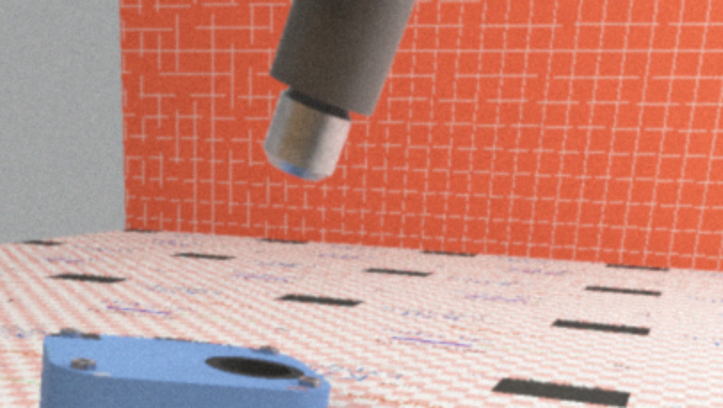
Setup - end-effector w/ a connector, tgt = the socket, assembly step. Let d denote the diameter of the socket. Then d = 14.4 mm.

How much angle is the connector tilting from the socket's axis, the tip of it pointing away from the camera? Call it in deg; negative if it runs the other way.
11
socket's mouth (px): [254, 367]
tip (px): [294, 170]
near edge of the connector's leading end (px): [292, 175]
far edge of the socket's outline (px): [256, 360]
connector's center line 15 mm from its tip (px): [323, 88]
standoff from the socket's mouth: 37.8 mm
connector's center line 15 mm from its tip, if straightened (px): [305, 83]
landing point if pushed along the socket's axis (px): [267, 371]
